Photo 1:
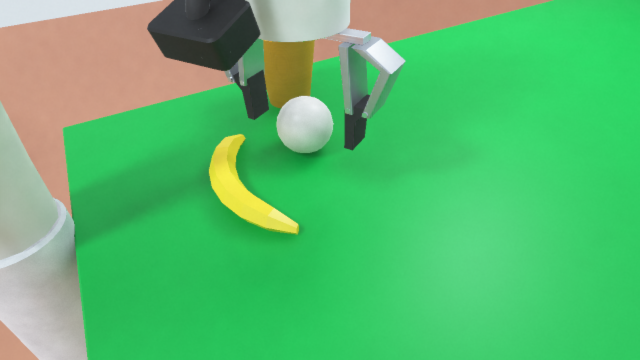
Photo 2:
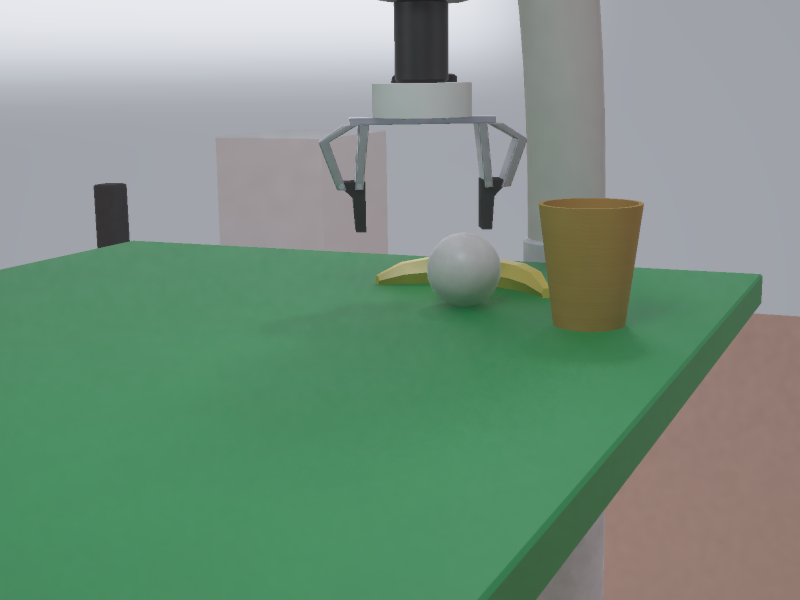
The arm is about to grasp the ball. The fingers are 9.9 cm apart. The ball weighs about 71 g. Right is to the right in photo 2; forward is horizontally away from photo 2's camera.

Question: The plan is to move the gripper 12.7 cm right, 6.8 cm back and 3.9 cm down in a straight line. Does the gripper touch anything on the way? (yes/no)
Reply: yes
